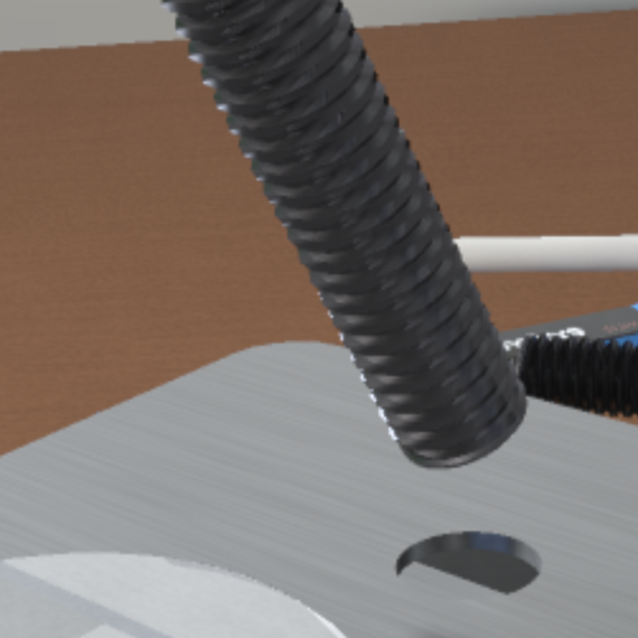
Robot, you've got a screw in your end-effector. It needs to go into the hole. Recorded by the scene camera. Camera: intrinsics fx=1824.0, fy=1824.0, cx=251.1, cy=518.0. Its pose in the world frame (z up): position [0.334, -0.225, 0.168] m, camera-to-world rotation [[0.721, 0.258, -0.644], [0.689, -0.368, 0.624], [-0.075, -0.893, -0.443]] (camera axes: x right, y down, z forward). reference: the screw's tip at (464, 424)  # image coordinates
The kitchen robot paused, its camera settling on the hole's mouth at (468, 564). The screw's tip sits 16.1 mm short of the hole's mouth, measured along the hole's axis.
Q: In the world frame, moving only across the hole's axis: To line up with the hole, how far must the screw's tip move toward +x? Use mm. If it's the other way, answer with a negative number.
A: 2
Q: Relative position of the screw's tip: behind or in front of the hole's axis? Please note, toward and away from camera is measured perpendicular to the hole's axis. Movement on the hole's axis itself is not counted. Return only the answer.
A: behind
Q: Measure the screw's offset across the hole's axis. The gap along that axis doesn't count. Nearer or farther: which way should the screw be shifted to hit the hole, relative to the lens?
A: Nearer
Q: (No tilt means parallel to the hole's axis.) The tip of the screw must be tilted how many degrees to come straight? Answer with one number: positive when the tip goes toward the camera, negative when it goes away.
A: +16°
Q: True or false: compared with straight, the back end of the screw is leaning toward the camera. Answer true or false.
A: true
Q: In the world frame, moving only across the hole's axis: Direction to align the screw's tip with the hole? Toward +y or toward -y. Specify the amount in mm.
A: -y, 3 mm
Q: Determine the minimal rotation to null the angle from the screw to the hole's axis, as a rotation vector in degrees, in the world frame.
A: [-24, 6, 0]
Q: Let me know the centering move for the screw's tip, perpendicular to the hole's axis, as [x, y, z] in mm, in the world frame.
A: [2.4, -2.9, 0.0]
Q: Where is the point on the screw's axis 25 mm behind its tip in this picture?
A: (379, 254)
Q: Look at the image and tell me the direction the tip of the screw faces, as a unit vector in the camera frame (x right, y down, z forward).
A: [0.43, 0.69, 0.59]
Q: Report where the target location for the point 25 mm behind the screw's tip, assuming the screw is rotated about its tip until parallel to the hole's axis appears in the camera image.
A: (458, 211)
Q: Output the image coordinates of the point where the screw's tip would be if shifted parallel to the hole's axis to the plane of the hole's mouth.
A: (467, 549)
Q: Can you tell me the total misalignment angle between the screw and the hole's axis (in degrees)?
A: 25°
